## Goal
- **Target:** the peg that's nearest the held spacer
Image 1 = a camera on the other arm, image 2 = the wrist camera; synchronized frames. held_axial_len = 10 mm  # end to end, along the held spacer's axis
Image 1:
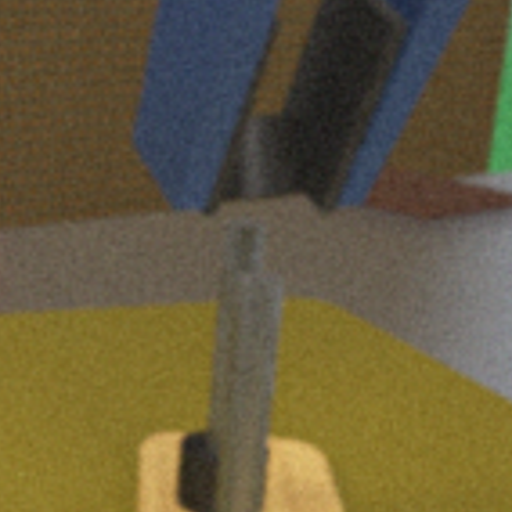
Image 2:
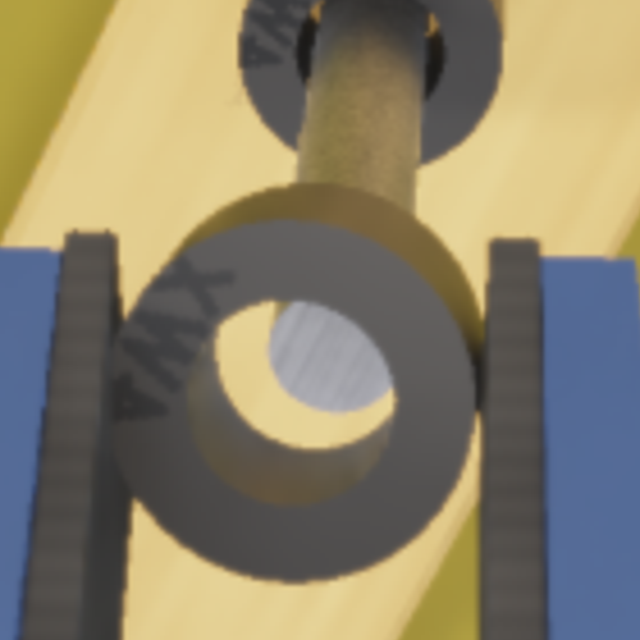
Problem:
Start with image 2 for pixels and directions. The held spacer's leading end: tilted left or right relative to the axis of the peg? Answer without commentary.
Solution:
right

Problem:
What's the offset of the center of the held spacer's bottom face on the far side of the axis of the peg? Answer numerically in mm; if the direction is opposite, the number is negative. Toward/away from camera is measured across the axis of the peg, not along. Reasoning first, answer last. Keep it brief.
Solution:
Image 2: leading end at (314, 352), peg at (336, 352)
Image 1: leading end at (246, 199), peg at (260, 277)
Let g be the gap along the axis, d the offset away from image 2's camera, and s the offset to the right in image 2
s ≈ -0.9 mm
In image 2 it looks 0.1 mm out along the axis: 0.44 g + 0.9 d + 0.01 s = 0.1
In image 1 it looks 9.7 mm out along the axis: 0.97 g - 0.23 d + 0.1 s = 9.7
Solving: g = 9.1 mm, d = -4.3 mm
Final answer: -4.3

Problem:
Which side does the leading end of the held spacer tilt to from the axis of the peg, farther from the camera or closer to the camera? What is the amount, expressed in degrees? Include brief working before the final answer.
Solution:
Leading end at (314, 352)
10 mm back along its center line: (289, 404)
If it were straight, that would be at (299, 468)
The difference has a component of 57.7 px closer to the camera
At about 23.25 px/mm, that's 57.7 / 23.25 = 2.5 mm
Its rear end leans asin(2.5 / 10) = 14° that way, so its leading end points farther from the camera
Final answer: farther, 14°

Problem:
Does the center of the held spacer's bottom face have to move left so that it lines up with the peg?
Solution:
no
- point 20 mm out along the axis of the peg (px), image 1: (275, 118)
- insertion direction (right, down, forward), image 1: [-0.03, 0.95, 0.32]
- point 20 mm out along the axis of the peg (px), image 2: (310, 581)
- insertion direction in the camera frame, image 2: [0.05, -0.41, 0.91]
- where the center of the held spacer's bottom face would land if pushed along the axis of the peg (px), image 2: (326, 259)
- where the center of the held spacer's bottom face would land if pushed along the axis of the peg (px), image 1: (240, 269)
